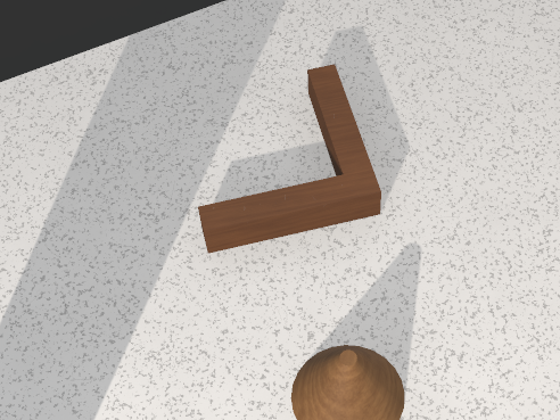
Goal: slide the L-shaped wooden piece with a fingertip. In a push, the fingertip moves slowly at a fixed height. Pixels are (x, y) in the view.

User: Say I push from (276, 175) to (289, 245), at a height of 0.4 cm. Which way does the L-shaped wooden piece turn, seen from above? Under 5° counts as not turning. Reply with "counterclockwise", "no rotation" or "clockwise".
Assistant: counterclockwise
